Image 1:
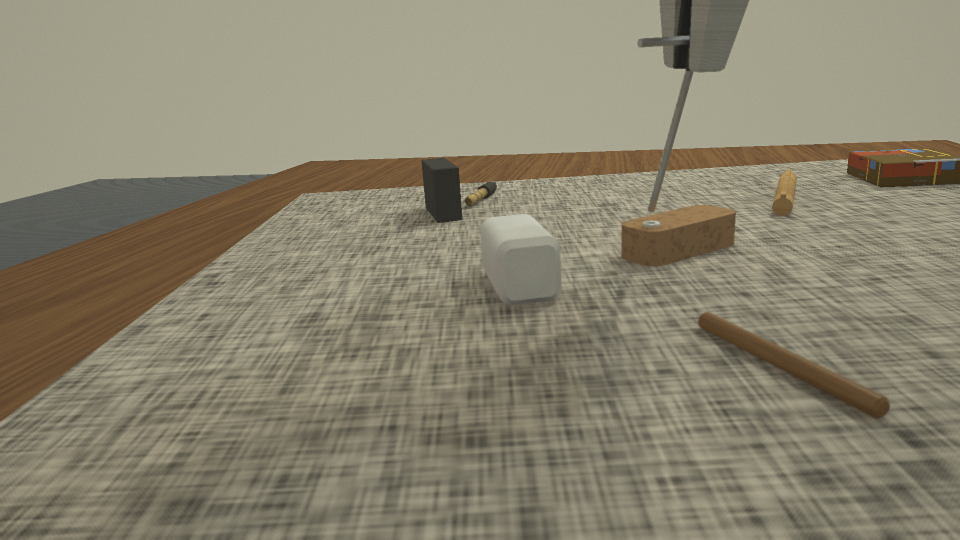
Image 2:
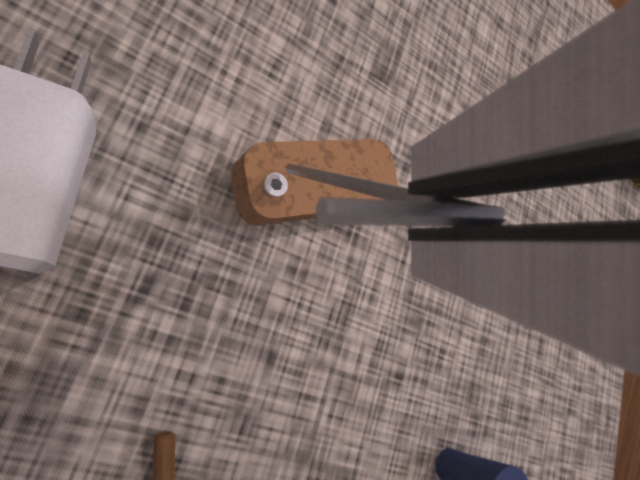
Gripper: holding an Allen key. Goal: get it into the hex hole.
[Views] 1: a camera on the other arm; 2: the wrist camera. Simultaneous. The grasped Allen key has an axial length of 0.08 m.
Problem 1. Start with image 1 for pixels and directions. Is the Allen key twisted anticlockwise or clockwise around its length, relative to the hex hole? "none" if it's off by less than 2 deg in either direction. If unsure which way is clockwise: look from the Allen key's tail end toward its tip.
clockwise

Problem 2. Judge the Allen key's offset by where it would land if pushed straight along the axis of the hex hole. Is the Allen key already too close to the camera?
No

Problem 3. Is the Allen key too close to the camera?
No.

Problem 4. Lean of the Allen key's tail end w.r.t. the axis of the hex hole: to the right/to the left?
right

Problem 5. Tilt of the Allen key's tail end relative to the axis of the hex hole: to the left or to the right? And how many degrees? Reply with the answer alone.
right, 12 deg

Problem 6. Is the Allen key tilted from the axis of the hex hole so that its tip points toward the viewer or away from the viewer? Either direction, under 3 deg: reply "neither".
away

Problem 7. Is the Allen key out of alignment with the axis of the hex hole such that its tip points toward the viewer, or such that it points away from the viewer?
away
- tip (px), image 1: (650, 210)
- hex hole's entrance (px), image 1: (651, 222)
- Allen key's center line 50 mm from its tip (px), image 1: (679, 107)
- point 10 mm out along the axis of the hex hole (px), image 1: (651, 201)
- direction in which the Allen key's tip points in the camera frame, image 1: [-0.08, 0.80, 0.60]
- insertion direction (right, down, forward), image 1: [0.06, 0.95, 0.31]
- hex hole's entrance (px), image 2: (276, 184)
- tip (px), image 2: (289, 168)
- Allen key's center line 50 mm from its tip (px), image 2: (380, 190)
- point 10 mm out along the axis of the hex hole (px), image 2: (288, 176)
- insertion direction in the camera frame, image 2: [-0.44, 0.11, 0.89]
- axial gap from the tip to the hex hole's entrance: 4.4 mm
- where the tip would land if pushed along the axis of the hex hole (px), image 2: (284, 172)
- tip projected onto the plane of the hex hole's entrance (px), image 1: (650, 220)

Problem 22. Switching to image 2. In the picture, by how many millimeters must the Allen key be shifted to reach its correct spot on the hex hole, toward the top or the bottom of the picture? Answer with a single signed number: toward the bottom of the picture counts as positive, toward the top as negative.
+4.3 mm

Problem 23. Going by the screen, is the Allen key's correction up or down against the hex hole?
The correction is down on the screen.

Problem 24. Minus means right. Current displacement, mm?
-2.6 mm

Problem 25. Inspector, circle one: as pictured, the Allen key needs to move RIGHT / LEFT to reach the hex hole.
Left
